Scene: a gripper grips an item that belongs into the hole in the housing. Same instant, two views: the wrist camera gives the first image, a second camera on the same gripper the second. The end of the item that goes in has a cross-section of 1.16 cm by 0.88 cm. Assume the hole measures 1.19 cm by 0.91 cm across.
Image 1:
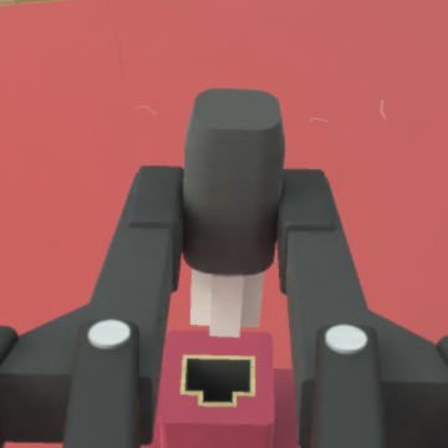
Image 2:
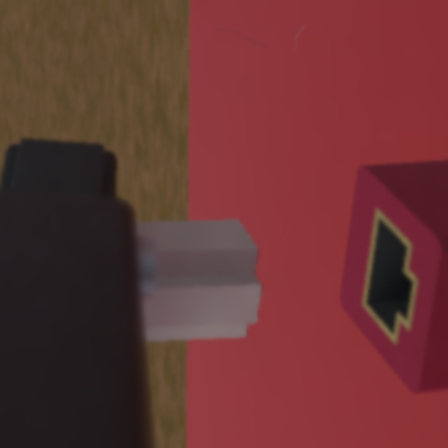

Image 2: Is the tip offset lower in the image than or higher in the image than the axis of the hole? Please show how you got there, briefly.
Tip at [244, 277], hole at [386, 275]
Gap along the axis ≈ 17.7 mm
Pushed straight in, it lands at [385, 266]
Its miss has a component of 9.8 px up in the image
Scale that way ≈ 8.71 px/mm
Offset = 9.8 / 8.71 = 1.1 mm
Answer: higher
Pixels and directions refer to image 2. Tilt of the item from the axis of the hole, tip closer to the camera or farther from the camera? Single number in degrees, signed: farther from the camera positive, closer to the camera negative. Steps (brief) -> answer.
If it were straight, the item would be seen about 68° from end-on
It's seen about 70° from end-on
Its rear end leans 70 - 68 = 2° farther from the camera, so its tip points closer to the camera
Answer: -2
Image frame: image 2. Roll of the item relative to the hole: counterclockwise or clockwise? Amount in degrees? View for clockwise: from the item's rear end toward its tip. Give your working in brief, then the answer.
Across its tip, its midline runs from [238, 320] to [250, 233]
Matched to the hole, that would run from [238, 320] to [250, 233]
So it's rolled about 0°
Answer: 0°
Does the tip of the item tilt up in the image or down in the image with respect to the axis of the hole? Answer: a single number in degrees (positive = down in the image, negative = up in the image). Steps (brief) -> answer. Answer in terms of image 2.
Tip at [244, 277]
10 mm back along its center line: [160, 280]
If it were straight, that would be at [161, 284]
The difference has a component of 4.0 px up in the image
At about 8.96 px/mm, that's 4.0 / 8.96 = 0.4 mm
Its rear end leans asin(0.4 / 10) = 2° that way, so its tip points down in the image
Answer: 2
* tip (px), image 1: [224, 311]
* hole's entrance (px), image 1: [218, 375]
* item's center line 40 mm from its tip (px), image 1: [235, 129]
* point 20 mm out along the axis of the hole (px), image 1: [219, 305]
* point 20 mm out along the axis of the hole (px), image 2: [226, 289]
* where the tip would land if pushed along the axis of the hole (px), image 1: [223, 373]
